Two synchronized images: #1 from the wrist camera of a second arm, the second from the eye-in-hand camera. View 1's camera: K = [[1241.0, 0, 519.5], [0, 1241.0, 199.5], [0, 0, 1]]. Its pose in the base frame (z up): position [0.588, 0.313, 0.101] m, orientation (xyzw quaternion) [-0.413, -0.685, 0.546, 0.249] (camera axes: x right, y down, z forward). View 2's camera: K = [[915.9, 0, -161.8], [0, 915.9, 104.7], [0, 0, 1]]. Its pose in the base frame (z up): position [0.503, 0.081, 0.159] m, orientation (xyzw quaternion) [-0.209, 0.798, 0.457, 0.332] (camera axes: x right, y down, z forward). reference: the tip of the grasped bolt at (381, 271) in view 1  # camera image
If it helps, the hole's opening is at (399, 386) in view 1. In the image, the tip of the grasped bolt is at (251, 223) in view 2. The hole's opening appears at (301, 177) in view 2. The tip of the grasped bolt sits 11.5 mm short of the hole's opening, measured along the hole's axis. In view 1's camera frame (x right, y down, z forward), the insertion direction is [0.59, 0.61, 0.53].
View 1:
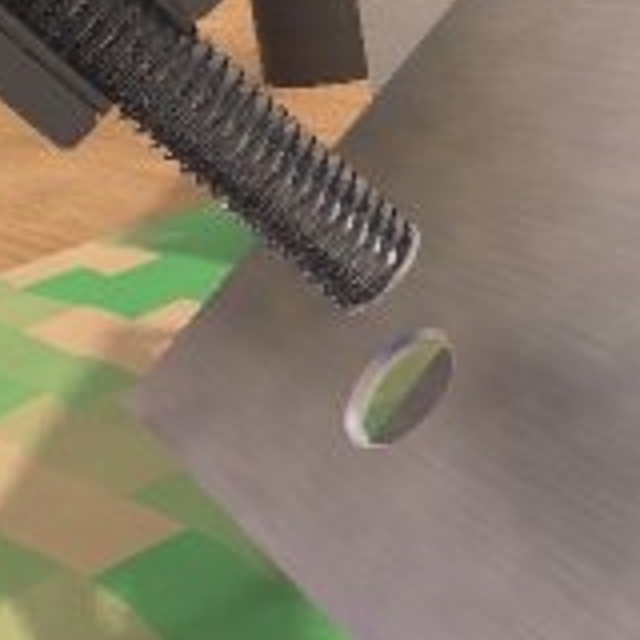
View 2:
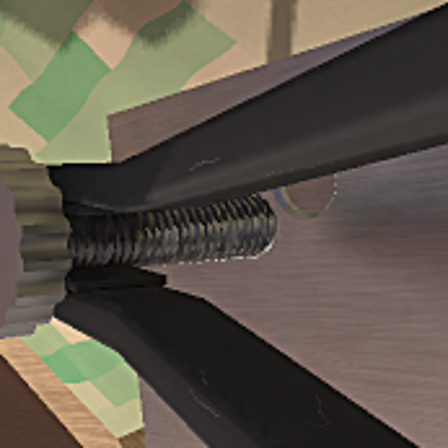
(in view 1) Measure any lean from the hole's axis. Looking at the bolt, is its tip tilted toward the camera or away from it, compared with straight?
toward
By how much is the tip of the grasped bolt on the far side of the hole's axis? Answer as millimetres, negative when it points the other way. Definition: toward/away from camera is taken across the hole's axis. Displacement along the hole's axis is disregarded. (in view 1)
0
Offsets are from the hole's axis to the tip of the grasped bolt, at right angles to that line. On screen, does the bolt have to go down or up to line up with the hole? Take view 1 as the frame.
Down
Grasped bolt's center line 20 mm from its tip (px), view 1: (241, 146)
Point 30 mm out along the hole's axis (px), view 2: (162, 181)
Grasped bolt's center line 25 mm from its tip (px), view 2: (147, 230)
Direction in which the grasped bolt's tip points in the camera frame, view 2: [0.89, 0.02, 0.45]
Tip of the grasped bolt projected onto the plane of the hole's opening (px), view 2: (302, 221)
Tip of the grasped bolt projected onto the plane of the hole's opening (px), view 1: (449, 332)
